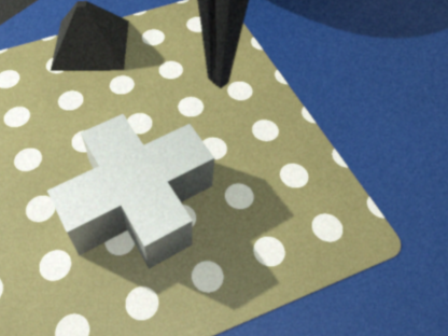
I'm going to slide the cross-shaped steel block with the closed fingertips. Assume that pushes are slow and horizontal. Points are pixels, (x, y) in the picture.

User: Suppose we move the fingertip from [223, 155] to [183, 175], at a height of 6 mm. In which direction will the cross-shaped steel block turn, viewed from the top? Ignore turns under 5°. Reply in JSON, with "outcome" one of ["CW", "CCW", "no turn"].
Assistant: {"outcome": "no turn"}
